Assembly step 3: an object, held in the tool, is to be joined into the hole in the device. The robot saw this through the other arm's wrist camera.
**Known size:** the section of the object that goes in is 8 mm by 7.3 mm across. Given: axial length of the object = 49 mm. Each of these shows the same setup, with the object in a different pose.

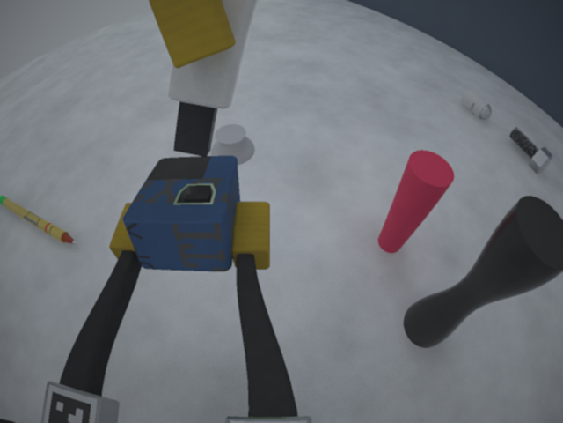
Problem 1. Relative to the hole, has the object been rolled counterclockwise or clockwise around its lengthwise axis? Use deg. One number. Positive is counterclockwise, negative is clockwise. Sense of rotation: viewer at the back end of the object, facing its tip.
-1
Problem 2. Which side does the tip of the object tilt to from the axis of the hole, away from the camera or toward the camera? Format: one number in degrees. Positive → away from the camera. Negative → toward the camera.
-2
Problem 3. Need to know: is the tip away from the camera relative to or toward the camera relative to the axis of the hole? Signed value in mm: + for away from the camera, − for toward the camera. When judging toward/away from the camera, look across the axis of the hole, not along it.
+1.4
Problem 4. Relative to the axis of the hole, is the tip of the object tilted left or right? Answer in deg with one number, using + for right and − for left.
-15

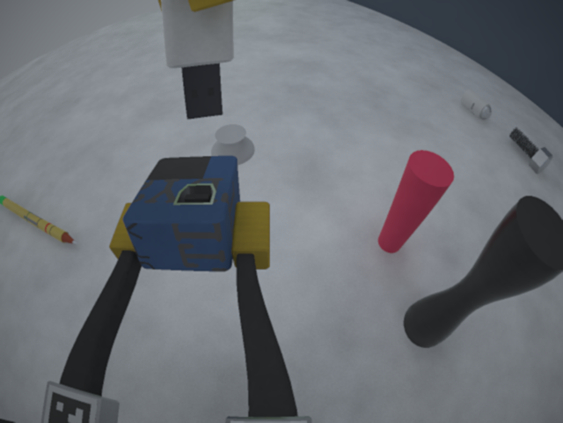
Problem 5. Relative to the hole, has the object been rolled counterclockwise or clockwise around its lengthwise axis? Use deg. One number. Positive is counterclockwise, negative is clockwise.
+15
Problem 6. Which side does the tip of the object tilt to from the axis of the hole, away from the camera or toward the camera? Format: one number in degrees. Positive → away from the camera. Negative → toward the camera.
0
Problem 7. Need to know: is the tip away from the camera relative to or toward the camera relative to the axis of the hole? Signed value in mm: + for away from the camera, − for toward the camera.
+2.6
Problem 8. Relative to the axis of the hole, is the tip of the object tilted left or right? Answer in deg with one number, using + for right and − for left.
0

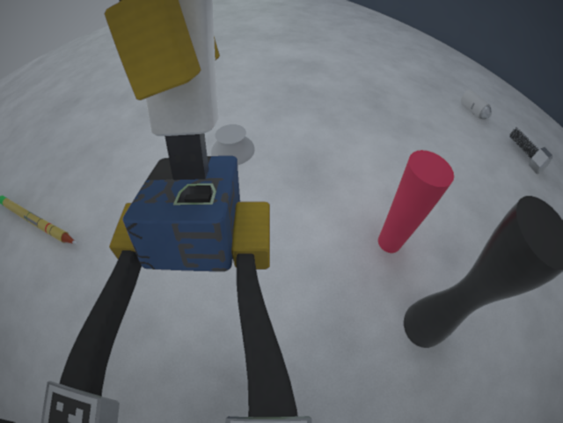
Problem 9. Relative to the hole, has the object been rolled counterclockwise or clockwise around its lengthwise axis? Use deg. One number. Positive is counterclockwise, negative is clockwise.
0
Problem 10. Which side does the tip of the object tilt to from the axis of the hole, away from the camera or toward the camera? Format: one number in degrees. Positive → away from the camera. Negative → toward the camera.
0
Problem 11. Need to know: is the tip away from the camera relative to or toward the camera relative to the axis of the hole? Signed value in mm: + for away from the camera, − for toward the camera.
0.0
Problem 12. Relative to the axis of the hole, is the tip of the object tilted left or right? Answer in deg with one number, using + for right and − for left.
0

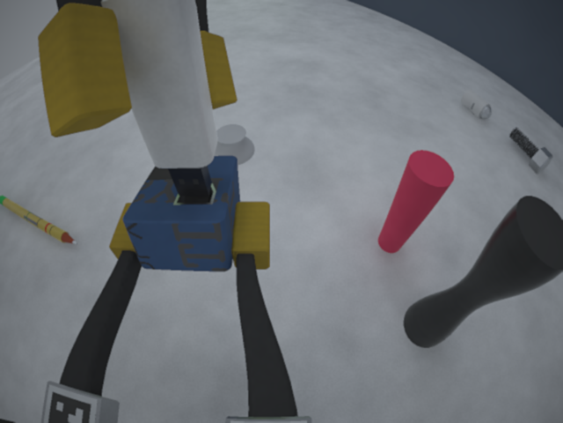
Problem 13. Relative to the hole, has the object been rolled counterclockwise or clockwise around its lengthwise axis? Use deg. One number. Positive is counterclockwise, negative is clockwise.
-2
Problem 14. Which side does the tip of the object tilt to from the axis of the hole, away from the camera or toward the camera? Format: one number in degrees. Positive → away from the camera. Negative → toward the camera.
+17
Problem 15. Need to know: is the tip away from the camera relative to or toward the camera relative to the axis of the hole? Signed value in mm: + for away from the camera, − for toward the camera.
+2.1
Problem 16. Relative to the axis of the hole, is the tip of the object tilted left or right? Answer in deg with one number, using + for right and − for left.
+6

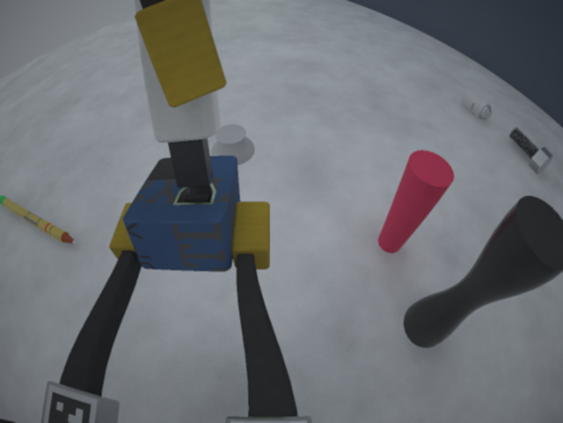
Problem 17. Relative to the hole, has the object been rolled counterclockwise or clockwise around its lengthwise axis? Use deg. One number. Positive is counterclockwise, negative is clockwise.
-1
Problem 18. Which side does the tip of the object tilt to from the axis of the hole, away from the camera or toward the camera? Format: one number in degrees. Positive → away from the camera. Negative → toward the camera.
-5
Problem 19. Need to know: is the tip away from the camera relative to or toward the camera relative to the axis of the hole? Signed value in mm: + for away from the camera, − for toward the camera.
-1.3
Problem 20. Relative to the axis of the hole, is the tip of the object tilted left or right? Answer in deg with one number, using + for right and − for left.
+2

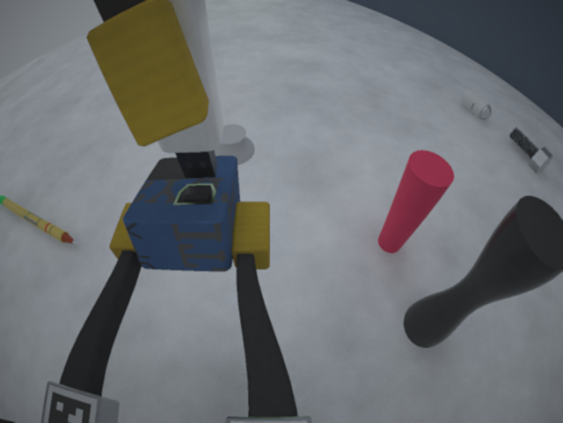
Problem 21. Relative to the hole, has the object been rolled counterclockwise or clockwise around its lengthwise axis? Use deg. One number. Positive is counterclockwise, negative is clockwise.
0
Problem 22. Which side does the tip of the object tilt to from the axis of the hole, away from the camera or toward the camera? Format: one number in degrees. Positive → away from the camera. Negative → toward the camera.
+23
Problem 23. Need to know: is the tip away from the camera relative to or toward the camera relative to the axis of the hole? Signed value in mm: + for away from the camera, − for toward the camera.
+4.7
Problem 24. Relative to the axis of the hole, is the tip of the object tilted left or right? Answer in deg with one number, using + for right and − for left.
+7

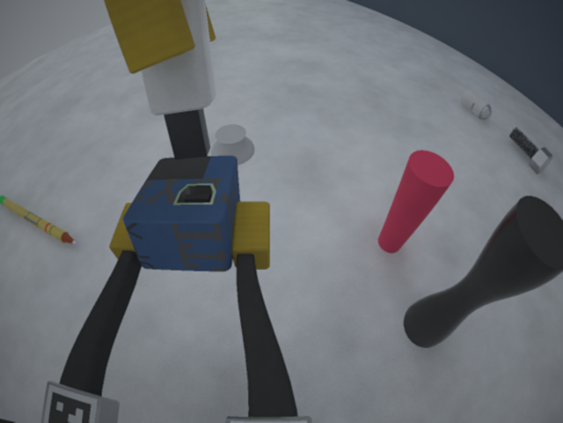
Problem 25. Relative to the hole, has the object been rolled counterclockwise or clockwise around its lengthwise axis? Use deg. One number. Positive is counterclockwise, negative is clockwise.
0
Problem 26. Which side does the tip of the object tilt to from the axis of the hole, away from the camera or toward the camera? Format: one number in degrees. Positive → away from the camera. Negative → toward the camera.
0
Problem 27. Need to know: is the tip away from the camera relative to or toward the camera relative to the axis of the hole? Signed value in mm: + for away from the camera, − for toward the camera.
+2.0
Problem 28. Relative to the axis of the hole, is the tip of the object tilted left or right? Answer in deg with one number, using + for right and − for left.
+4

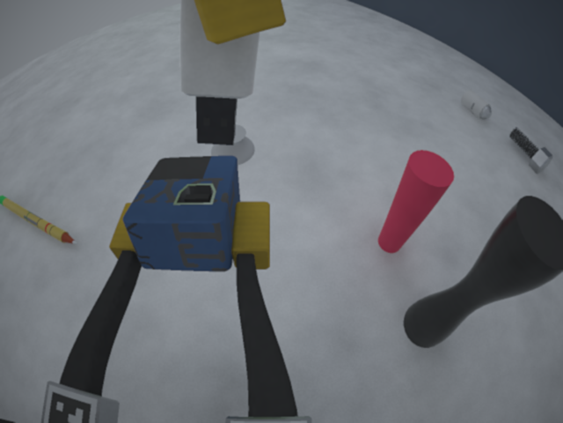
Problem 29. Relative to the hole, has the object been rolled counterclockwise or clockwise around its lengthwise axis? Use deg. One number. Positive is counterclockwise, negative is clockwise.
+2
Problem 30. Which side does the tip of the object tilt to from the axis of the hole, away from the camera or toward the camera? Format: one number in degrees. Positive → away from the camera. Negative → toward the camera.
+10
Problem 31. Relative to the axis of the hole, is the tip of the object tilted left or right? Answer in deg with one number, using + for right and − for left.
-5
